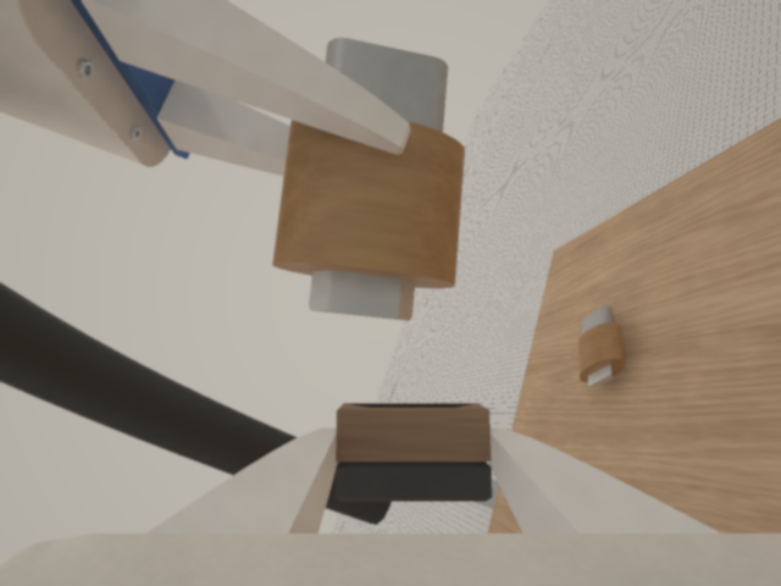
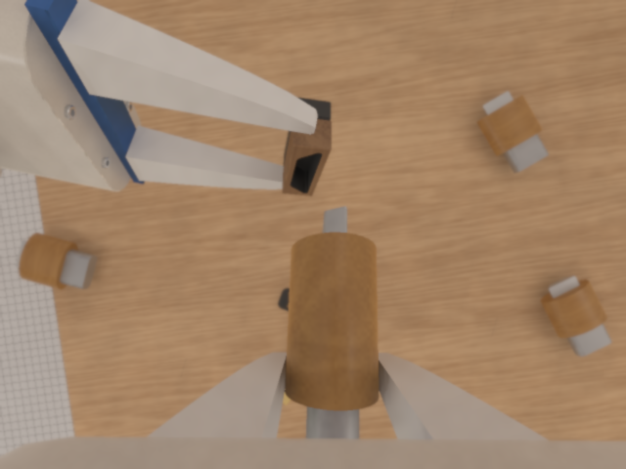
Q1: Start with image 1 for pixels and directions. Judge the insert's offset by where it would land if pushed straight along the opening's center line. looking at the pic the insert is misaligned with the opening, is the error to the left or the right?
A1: to the left

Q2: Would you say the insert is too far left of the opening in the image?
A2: Yes

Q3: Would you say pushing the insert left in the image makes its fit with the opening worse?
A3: Yes

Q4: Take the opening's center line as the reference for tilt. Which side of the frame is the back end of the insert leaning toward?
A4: Right

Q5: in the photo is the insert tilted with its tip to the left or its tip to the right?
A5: left

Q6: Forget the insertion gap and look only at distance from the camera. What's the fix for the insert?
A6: Move it toward the camera.
